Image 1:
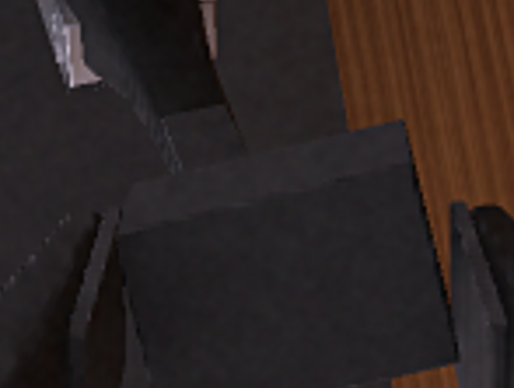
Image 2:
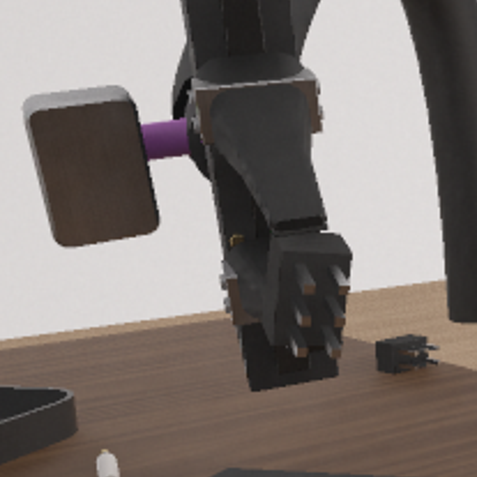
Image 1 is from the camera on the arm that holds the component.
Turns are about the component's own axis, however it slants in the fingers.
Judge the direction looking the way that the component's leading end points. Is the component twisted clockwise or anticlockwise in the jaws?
Anticlockwise

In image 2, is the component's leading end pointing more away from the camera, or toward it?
Toward
